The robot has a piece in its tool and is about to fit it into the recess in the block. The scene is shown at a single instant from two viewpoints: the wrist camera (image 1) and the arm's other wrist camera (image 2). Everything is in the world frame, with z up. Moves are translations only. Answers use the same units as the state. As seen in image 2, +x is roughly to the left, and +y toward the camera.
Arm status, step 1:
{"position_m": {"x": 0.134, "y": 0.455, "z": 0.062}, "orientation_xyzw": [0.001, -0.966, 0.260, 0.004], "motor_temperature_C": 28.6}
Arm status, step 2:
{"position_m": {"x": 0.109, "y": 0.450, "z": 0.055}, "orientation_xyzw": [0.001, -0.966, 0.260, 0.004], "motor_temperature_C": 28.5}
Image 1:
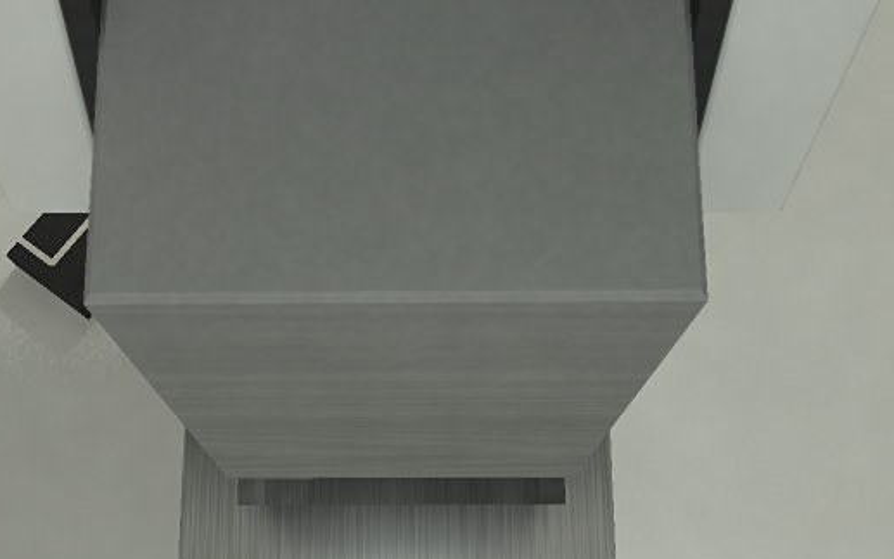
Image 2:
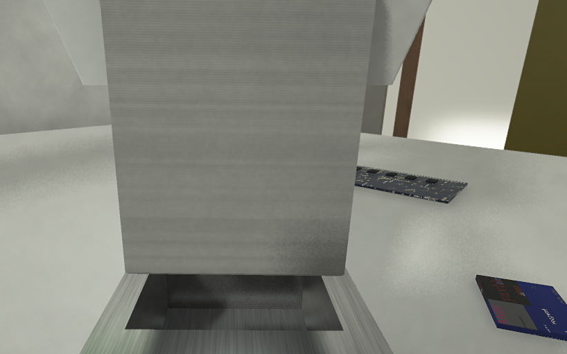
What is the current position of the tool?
{"x": 0.109, "y": 0.450, "z": 0.055}

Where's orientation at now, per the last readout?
[0.001, -0.966, 0.260, 0.004]

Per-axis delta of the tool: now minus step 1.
{"x": -0.025, "y": -0.005, "z": -0.007}

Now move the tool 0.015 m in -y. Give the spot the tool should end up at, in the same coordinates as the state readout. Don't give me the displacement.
{"x": 0.109, "y": 0.435, "z": 0.055}

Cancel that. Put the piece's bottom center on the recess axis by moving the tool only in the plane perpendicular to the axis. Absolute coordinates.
{"x": 0.109, "y": 0.450, "z": 0.055}
